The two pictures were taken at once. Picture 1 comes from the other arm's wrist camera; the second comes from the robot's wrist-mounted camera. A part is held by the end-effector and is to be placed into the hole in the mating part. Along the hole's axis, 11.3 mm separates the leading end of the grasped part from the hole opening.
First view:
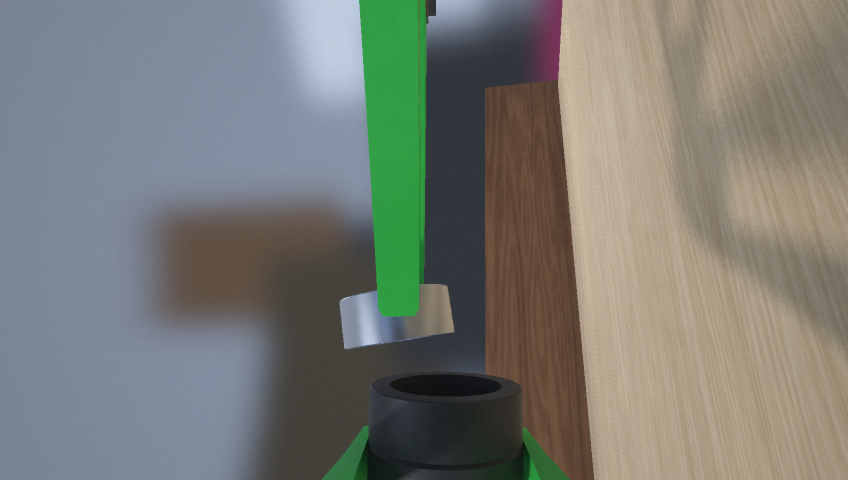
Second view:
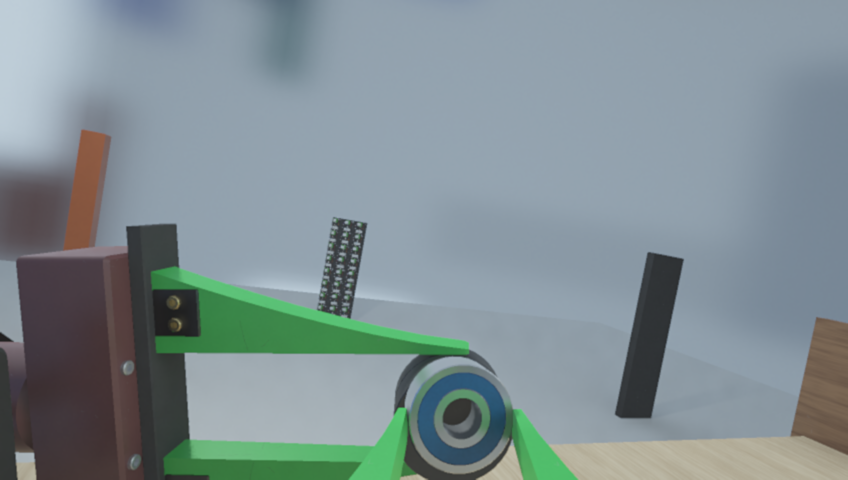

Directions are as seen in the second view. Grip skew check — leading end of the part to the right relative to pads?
No
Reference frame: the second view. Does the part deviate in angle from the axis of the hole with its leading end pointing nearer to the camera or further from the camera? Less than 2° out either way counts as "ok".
Further
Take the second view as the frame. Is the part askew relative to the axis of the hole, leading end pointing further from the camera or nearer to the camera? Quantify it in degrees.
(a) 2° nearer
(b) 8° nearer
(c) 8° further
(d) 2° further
c
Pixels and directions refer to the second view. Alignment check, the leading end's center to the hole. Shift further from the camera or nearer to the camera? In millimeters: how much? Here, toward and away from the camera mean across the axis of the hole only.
Further, 12 mm
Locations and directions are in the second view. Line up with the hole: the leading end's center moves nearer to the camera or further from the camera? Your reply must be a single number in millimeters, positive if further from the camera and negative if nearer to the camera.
12
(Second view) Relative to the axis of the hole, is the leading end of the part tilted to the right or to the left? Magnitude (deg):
Left, 8°
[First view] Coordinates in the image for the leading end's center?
[400, 340]
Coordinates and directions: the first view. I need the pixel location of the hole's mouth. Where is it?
[445, 384]
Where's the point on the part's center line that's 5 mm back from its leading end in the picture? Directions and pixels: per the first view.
[397, 321]
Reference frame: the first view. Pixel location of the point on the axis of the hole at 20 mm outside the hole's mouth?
[446, 307]
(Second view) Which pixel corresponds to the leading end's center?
[453, 406]
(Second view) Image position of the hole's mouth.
[454, 427]
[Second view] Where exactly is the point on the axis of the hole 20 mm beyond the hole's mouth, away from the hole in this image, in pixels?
[461, 461]
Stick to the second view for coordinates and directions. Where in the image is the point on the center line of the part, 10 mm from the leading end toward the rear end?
[460, 416]
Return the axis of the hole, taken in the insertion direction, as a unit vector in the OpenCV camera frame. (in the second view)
[-0.06, -0.09, 0.99]
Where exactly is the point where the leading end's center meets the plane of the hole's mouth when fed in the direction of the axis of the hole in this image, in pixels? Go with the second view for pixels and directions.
[450, 390]
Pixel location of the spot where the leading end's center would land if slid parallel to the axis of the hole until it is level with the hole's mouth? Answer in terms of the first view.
[399, 384]
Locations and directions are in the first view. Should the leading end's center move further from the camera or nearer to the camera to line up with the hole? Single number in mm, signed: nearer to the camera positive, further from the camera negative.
-1
